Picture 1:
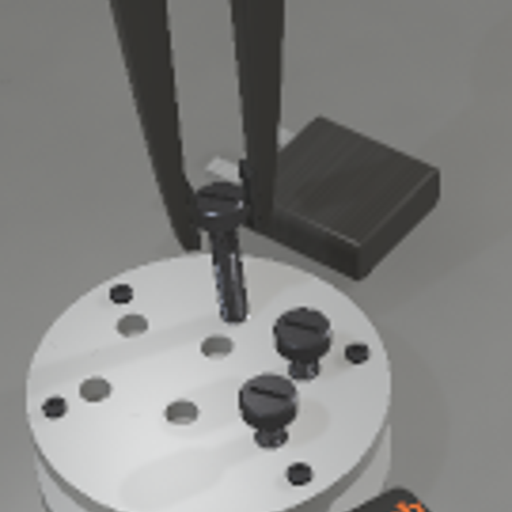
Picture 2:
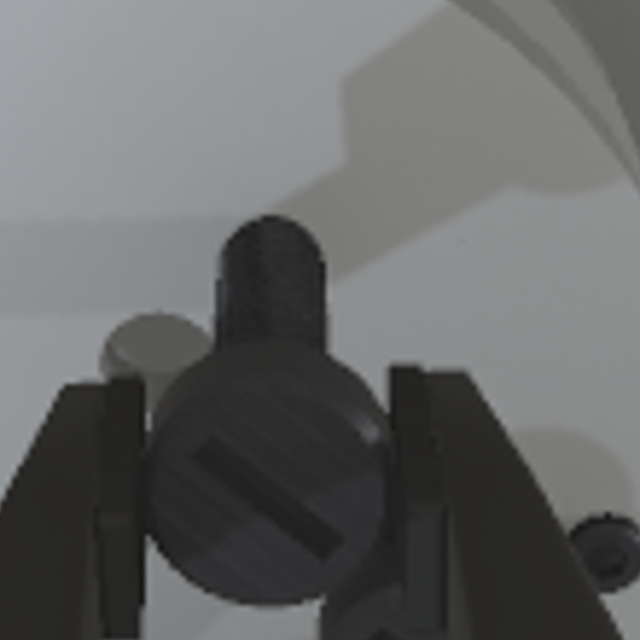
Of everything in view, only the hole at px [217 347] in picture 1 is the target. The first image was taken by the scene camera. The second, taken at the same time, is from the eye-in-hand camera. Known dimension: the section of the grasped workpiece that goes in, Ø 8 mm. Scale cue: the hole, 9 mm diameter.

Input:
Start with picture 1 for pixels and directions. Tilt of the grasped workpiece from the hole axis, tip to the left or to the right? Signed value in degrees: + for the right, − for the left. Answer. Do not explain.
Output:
3.1

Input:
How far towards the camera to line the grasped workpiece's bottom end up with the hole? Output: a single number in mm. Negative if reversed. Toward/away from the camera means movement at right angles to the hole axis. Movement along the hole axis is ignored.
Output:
10.7

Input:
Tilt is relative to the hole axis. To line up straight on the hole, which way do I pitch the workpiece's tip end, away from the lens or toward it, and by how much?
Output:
Away from the lens, 6.8°

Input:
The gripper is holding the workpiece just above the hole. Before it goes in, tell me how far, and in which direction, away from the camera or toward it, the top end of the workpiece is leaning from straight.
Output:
6.8 degrees, away from the camera

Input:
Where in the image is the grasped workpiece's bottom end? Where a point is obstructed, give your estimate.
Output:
(235, 315)

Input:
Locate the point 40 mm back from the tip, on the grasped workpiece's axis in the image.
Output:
(218, 200)

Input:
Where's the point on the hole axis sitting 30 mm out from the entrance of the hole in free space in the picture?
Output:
(210, 269)

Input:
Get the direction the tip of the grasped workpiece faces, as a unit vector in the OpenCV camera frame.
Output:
[0.14, 0.81, 0.57]

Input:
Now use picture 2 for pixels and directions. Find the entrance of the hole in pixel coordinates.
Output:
(159, 365)

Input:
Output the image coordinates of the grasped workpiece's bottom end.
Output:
(271, 265)

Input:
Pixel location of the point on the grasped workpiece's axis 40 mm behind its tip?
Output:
(268, 490)

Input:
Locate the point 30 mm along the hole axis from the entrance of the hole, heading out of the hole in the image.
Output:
(149, 587)

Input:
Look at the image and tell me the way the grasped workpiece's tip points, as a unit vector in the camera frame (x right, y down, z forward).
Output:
[-0.02, -0.19, 0.98]

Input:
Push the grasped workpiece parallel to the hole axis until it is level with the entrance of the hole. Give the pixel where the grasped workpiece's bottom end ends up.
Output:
(271, 261)

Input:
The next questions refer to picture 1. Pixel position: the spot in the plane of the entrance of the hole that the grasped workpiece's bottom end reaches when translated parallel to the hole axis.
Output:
(235, 317)
